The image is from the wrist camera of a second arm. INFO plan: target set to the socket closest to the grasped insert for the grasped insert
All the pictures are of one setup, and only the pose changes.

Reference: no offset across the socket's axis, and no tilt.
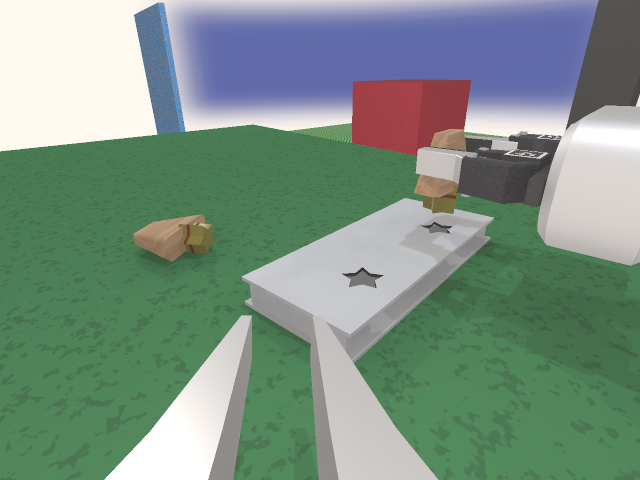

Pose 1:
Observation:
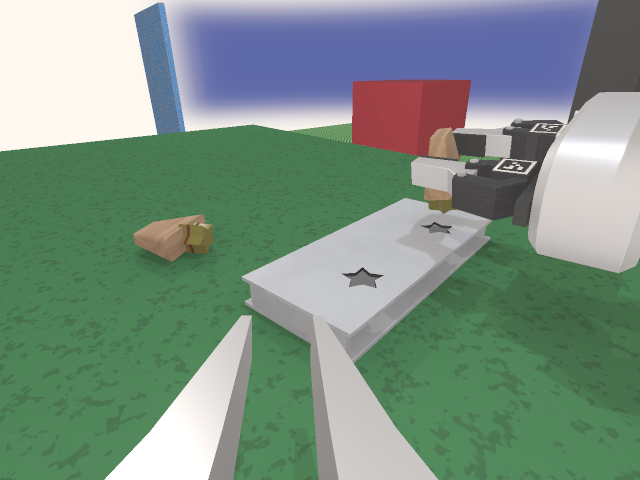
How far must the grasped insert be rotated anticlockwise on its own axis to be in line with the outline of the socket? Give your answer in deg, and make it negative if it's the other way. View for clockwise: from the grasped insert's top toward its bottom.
-14

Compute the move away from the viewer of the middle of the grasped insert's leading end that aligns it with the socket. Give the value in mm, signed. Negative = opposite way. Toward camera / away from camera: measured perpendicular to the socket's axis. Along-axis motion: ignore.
-5

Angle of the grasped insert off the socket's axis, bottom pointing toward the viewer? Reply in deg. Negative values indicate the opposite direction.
-4
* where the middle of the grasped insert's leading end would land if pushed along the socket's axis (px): (443, 225)
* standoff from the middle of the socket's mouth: 13 mm

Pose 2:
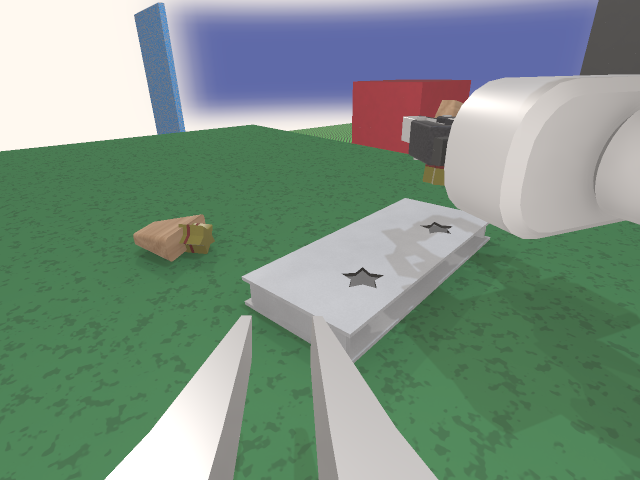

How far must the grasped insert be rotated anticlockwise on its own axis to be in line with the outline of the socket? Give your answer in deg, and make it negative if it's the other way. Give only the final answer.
0

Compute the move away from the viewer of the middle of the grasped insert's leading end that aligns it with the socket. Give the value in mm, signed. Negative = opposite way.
-1

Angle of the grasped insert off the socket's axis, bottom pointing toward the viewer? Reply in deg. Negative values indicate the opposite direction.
11
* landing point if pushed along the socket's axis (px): (434, 227)
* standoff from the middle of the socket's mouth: 30 mm

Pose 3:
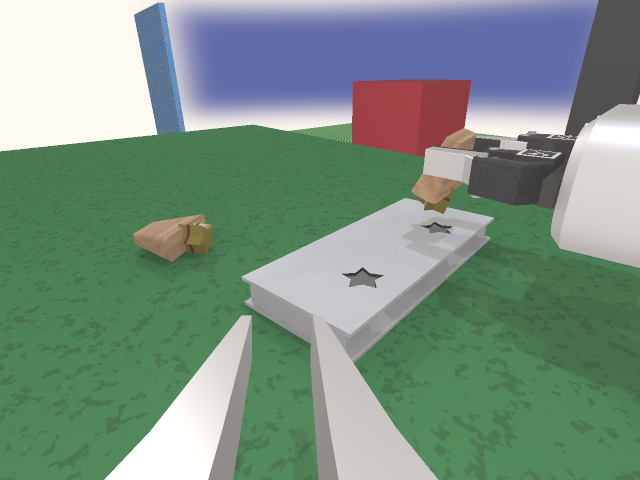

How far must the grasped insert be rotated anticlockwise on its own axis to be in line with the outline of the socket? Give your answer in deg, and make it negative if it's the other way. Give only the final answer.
-1

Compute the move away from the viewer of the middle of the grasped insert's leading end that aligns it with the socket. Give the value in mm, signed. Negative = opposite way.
-2

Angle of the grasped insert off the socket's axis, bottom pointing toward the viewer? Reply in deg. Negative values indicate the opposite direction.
-13
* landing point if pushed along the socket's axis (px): (429, 226)
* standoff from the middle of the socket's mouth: 15 mm
